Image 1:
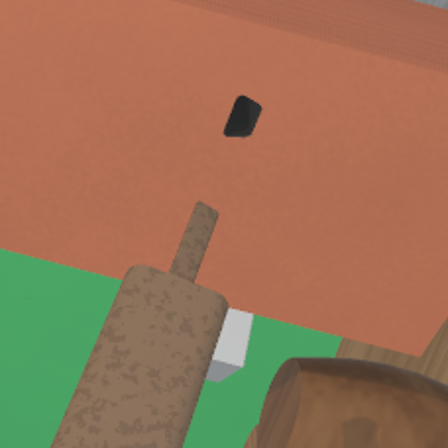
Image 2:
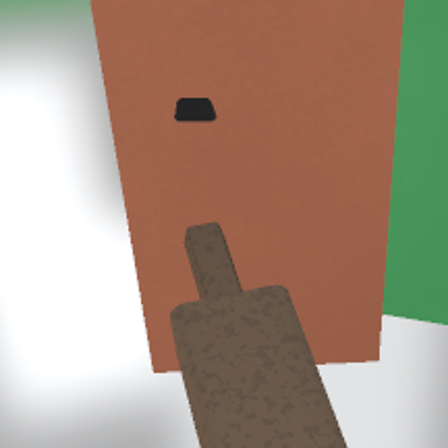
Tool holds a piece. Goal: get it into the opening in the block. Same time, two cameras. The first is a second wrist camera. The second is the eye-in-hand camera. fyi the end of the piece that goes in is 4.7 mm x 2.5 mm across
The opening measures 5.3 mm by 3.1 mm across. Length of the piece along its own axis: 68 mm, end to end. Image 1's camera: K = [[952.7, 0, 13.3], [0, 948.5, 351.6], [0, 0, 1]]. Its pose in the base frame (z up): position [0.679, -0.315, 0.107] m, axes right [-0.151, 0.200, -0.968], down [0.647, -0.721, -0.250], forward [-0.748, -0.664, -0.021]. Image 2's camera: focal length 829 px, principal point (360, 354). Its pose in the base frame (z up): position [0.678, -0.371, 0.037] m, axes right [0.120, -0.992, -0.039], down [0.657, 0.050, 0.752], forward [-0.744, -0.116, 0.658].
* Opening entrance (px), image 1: (243, 118)
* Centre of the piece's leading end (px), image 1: (203, 220)
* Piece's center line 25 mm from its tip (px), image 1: (129, 410)
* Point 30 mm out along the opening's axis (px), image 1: (252, 266)
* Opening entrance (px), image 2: (195, 109)
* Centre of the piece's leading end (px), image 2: (202, 232)
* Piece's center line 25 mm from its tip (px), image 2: (257, 404)
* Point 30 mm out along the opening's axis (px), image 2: (186, 236)
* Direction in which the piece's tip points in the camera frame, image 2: [-0.32, -0.76, 0.57]
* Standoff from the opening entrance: 22 mm
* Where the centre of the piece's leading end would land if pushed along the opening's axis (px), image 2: (206, 140)
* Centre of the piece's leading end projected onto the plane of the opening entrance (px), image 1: (203, 117)

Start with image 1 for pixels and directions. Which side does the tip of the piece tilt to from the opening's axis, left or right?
Right

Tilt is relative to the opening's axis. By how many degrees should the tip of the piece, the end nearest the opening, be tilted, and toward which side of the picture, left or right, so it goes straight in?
14° to the left

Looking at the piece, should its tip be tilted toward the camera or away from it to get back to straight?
away

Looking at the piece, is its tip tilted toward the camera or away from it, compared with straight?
toward

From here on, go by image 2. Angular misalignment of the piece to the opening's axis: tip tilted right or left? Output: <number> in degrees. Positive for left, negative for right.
+14
